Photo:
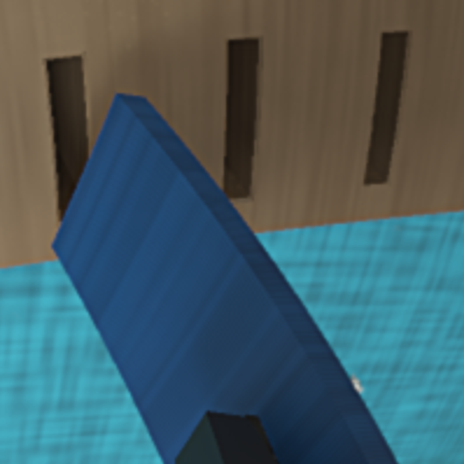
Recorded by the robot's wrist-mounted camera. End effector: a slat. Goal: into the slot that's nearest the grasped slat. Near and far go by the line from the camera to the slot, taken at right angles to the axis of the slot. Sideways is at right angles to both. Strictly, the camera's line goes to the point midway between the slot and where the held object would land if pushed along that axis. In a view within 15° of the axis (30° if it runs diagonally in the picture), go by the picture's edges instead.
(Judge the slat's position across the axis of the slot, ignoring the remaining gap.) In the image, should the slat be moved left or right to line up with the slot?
Left
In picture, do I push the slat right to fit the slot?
No
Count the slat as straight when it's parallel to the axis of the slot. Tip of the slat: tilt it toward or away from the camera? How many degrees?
Away, 13°
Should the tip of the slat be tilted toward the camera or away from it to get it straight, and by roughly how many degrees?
Away from the camera, 13°
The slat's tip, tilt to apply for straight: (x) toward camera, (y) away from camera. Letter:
y
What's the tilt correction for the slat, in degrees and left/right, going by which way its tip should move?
5° right
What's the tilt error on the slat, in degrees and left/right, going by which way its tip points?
5° left
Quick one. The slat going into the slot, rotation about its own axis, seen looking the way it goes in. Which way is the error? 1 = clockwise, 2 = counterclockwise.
1
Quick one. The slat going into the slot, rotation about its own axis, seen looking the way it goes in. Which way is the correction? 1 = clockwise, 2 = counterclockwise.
2
